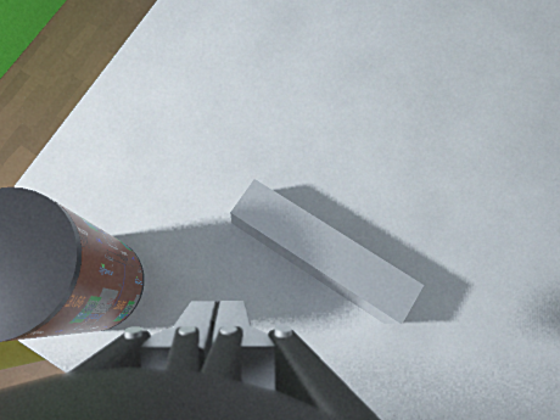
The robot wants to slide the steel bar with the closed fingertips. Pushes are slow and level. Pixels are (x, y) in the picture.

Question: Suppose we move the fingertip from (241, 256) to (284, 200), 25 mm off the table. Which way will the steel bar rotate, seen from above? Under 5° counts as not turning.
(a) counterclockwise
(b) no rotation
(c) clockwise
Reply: c
